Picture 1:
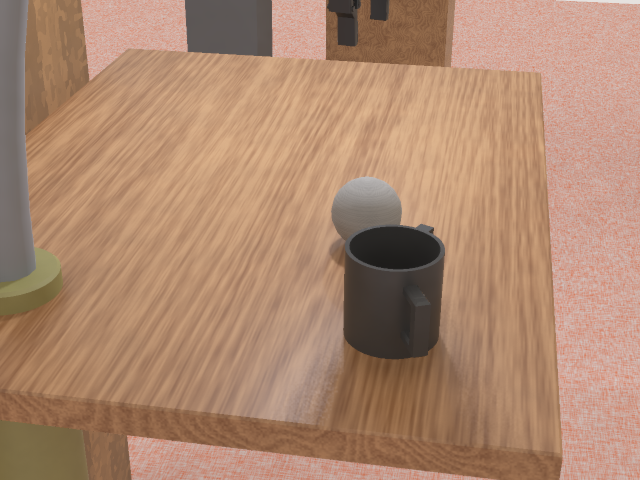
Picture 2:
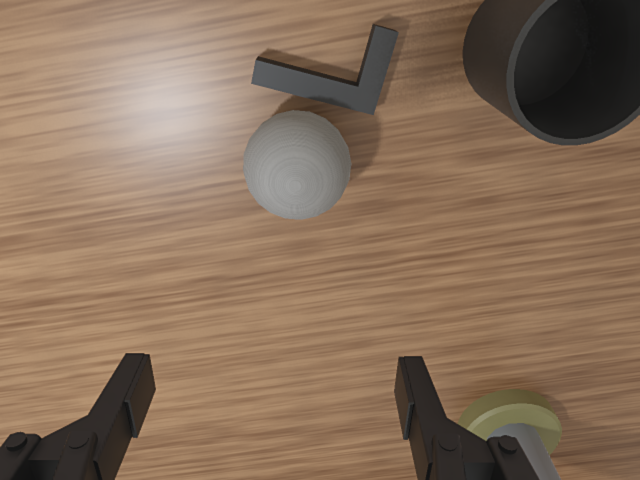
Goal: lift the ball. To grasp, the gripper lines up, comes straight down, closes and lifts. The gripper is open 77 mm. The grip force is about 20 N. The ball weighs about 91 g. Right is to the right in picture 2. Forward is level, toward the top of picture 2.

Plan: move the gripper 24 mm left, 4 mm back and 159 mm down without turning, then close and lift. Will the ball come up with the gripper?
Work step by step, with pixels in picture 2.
Open fingertips: (189, 189) and (316, 192)
Their height above the table: 45 mm
Way in: a finger hits the ball at (317, 192).
Answer: No

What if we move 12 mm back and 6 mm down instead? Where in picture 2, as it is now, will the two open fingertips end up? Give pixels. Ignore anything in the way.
(164, 386) and (390, 388)

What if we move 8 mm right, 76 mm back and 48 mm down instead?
(225, 419) and (387, 420)
